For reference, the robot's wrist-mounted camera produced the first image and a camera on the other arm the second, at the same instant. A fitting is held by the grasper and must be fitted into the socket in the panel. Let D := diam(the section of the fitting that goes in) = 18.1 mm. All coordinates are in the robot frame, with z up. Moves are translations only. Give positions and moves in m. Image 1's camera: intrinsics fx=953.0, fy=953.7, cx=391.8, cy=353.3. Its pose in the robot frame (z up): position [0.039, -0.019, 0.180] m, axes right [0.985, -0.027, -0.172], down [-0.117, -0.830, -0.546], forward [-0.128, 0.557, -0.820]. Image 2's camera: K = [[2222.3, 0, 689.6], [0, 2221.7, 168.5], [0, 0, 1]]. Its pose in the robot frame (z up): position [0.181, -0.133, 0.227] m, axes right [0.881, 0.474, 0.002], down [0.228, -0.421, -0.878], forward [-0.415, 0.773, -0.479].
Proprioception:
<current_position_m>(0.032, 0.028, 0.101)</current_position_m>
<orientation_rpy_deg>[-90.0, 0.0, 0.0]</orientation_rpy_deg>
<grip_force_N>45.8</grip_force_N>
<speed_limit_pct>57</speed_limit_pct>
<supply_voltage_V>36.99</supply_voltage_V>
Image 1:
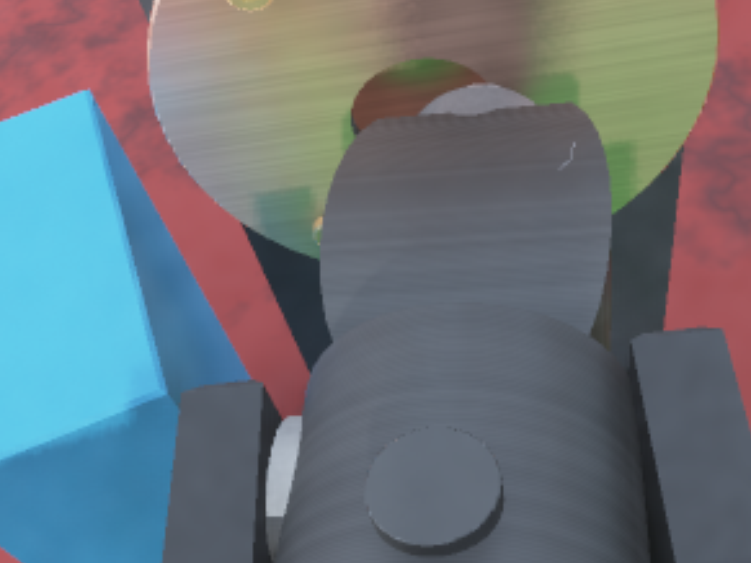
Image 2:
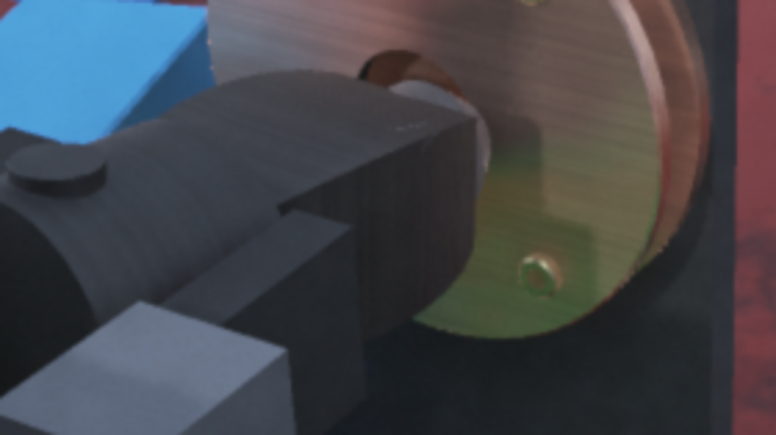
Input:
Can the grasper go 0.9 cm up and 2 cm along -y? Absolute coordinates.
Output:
(0.032, 0.008, 0.110)

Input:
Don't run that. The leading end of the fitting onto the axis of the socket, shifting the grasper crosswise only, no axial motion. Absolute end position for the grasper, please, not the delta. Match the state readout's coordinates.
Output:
(0.025, 0.028, 0.102)
